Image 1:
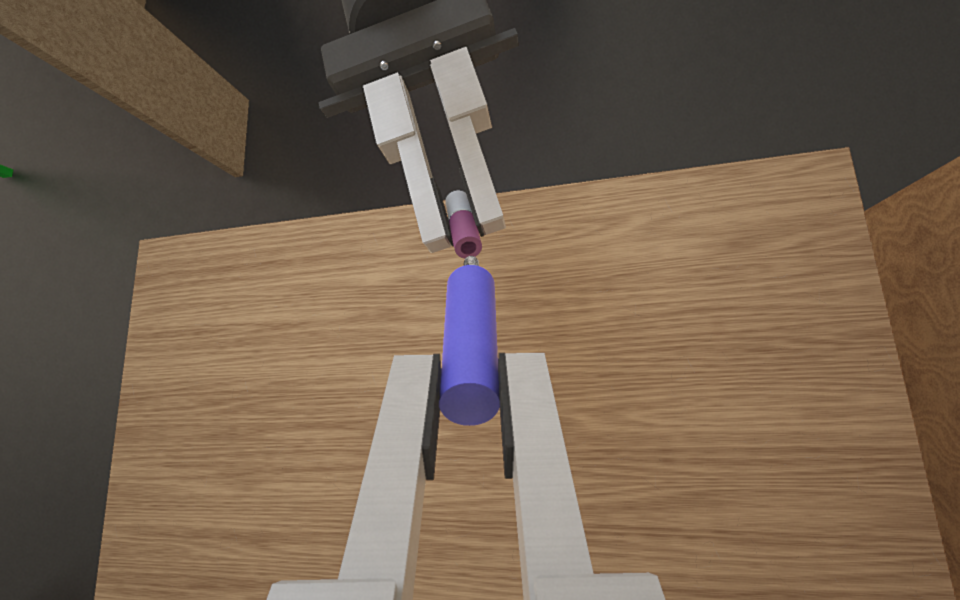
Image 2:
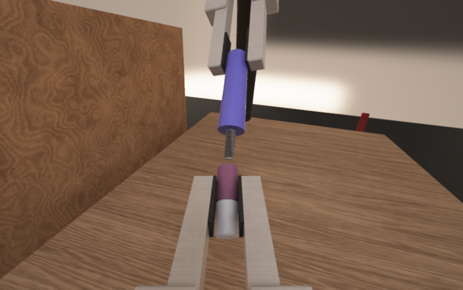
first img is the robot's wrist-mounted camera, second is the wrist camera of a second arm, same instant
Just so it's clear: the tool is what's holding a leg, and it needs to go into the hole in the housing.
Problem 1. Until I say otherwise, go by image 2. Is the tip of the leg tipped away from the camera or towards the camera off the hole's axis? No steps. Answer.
Away
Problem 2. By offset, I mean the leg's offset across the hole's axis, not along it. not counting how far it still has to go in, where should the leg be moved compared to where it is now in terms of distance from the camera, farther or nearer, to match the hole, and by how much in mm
nearer, 2.5 mm
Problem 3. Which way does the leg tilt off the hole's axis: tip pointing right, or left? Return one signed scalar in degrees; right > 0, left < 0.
-4
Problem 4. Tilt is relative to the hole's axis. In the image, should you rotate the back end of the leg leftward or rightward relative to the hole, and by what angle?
Leftward, 4°
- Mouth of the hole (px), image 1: (468, 247)
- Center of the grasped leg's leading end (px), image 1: (471, 262)
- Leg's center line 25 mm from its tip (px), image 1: (470, 287)
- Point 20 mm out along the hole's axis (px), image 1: (474, 273)
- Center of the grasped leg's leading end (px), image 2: (228, 159)
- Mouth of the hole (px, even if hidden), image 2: (227, 168)
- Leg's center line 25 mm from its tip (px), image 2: (231, 129)
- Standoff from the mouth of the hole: 8.9 mm
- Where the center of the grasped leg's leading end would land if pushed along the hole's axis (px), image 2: (228, 170)
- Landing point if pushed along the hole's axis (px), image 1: (468, 251)
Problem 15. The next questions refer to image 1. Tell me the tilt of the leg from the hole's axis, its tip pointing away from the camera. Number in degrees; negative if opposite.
+14
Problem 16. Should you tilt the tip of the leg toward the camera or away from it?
toward
